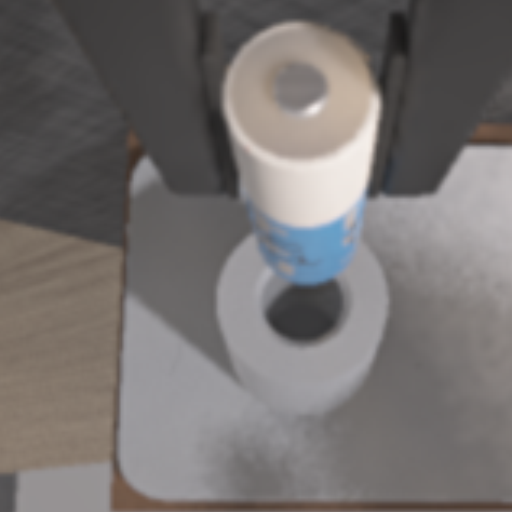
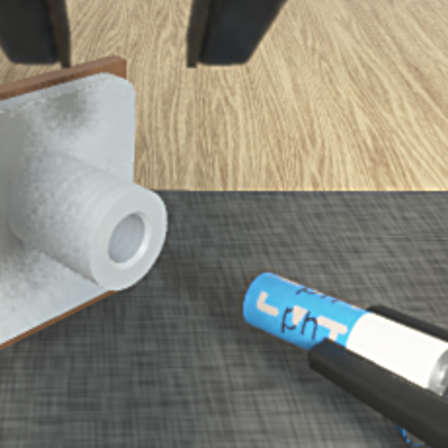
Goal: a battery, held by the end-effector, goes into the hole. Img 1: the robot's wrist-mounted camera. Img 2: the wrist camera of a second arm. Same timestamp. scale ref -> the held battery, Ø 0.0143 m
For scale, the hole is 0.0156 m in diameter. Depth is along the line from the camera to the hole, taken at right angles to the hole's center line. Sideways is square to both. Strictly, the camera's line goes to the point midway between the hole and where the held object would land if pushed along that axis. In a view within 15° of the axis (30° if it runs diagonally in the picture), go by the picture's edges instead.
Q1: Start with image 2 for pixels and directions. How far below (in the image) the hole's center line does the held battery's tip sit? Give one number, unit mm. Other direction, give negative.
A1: -2.3
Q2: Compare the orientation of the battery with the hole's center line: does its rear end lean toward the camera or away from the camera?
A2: toward
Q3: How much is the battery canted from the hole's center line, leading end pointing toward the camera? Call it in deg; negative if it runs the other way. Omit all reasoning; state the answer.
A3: -1.6
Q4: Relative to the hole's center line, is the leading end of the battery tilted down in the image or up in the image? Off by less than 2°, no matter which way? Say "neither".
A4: down
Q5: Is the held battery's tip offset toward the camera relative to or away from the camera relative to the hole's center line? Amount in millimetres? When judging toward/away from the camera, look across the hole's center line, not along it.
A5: toward, 2.7 mm
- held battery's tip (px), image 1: (307, 234)
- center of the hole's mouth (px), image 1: (302, 299)
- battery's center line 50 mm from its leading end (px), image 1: (301, 92)
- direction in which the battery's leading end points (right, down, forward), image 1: [0.01, 0.19, 0.98]
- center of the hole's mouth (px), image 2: (130, 240)
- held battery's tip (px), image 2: (259, 298)
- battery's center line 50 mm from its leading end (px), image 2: (440, 375)
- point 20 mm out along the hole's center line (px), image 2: (179, 266)
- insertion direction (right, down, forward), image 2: [-0.70, -0.30, 0.65]
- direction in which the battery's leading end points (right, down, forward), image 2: [-0.71, -0.24, 0.66]
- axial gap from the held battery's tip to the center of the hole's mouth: 48.5 mm
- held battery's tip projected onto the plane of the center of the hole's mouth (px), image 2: (128, 231)
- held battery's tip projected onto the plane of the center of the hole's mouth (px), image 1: (306, 317)
